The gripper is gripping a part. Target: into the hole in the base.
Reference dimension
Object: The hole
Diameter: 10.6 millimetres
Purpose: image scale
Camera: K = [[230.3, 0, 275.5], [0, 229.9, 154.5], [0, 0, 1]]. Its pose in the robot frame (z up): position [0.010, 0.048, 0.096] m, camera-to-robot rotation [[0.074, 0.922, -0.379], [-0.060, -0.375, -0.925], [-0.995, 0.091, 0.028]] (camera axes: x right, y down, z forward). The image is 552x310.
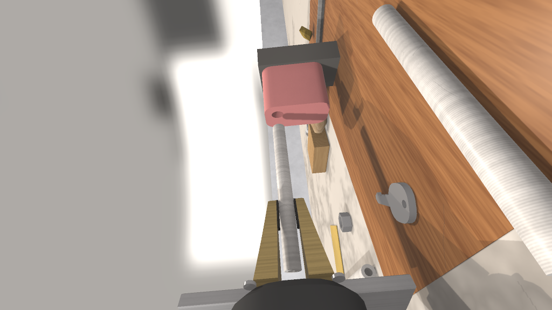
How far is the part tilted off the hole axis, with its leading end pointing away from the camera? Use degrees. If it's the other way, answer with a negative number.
14

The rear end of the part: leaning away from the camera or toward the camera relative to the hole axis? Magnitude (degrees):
Toward, 14°

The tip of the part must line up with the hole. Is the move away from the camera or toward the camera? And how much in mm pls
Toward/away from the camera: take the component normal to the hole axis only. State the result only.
Away, 1.4 mm

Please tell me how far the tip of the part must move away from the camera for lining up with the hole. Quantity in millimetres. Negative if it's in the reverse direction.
1.4

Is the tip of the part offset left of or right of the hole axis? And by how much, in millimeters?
Left, 0.2 mm

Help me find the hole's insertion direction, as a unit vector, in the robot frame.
[-1.00, 0.00, 0.00]

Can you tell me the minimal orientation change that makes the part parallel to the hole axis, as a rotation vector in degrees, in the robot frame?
[0, -1, -14]

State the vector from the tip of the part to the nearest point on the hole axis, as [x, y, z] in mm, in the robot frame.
[0.0, -1.4, -0.2]

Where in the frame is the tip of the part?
[278, 127]

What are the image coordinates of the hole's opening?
[277, 114]

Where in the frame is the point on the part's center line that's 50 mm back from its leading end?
[283, 178]

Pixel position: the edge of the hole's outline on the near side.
[277, 111]

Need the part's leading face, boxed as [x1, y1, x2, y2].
[272, 123, 284, 131]

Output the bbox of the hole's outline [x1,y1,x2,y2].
[271, 111, 283, 117]

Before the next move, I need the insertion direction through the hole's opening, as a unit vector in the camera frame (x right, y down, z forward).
[-0.07, -0.92, 0.38]

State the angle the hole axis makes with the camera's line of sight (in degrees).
58°

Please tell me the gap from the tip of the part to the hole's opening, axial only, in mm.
14.0 mm

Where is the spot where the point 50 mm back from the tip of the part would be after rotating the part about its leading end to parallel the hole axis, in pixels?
[283, 184]

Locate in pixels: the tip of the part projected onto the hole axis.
[278, 128]

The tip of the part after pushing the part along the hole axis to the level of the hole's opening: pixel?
[277, 113]
